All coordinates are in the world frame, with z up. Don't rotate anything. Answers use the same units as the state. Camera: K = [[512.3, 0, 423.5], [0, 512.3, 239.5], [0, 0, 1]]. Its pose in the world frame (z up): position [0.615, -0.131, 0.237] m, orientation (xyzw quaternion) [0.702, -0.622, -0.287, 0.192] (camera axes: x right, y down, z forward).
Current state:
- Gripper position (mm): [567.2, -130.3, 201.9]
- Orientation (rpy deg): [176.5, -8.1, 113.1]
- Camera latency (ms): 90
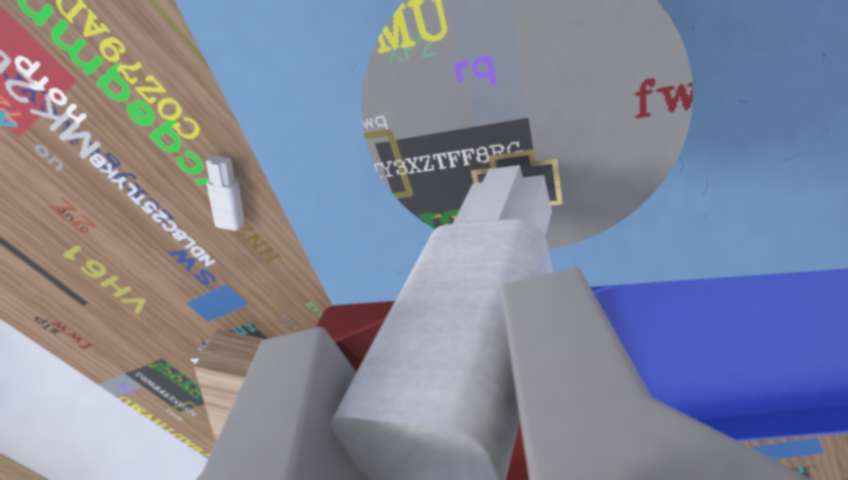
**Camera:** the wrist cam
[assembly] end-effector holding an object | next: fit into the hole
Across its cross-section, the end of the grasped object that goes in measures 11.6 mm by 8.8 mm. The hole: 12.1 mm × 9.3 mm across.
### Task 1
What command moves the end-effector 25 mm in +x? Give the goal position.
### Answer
[592.2, -130.3, 201.9]

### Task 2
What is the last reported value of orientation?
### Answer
[176.5, -8.1, 113.1]

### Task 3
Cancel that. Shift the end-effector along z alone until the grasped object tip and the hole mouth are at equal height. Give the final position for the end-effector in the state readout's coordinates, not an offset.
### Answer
[567.2, -130.3, 199.5]
